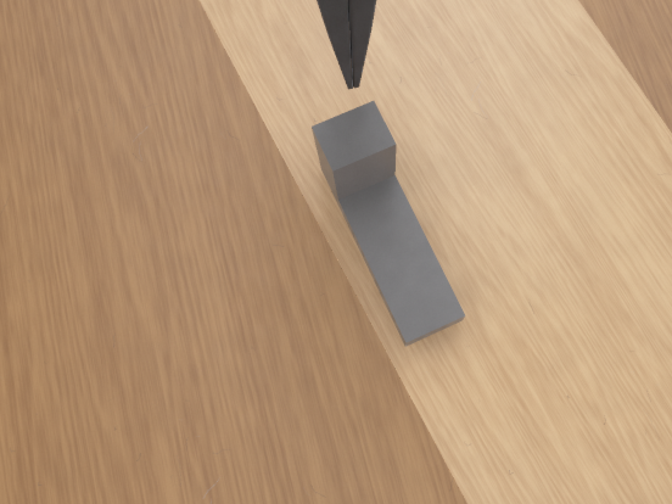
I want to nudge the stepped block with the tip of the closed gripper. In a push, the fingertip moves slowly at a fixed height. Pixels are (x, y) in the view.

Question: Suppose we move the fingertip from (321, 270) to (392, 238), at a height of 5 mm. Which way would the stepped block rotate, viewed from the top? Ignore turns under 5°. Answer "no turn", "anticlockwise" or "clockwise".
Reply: anticlockwise
